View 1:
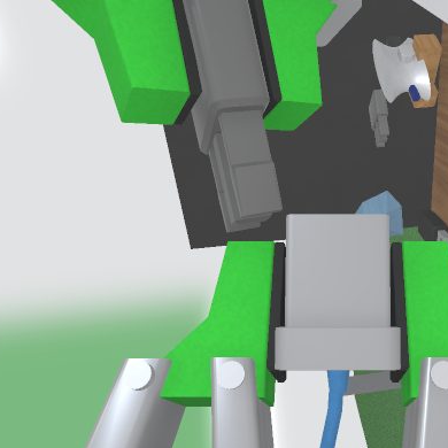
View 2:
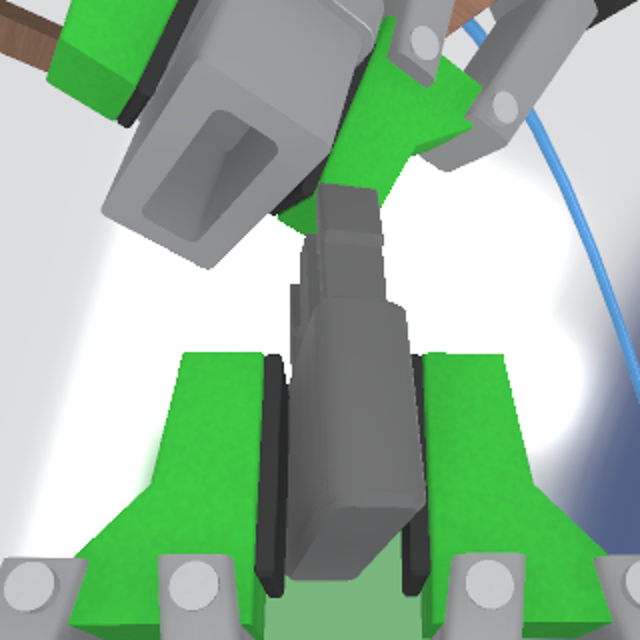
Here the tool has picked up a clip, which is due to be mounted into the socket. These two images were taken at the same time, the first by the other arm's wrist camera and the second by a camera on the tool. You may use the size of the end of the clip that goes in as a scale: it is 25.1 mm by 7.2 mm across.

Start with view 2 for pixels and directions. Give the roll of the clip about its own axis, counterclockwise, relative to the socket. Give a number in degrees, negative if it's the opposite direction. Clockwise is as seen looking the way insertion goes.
21
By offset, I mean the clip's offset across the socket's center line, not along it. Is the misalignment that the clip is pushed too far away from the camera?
Yes
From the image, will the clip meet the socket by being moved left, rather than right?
Yes
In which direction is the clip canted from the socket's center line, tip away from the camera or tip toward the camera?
away
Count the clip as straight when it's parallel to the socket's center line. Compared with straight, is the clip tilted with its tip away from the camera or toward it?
It's tilted with its tip away from the camera.
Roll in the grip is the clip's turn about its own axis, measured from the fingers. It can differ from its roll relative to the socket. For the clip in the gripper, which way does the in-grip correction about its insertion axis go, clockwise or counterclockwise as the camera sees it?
counterclockwise
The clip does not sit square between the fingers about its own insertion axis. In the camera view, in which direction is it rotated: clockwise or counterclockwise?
Clockwise
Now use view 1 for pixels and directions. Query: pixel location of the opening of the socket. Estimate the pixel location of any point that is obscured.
[338, 235]
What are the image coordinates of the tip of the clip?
[251, 222]
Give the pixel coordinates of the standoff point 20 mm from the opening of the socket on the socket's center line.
[338, 141]
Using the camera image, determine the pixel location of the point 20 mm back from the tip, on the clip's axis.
[229, 121]
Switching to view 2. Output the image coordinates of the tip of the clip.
[329, 245]
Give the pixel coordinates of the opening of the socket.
[204, 183]
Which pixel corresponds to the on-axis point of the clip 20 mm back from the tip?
[336, 379]
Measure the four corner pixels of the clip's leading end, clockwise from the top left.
[319, 181], [378, 189], [337, 297], [287, 292]
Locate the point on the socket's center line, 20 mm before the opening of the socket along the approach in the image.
[155, 313]
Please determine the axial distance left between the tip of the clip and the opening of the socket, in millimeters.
1.7 mm
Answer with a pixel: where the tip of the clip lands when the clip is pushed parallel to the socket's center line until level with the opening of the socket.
[332, 235]
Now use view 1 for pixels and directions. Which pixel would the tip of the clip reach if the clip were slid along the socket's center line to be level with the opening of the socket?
[251, 230]
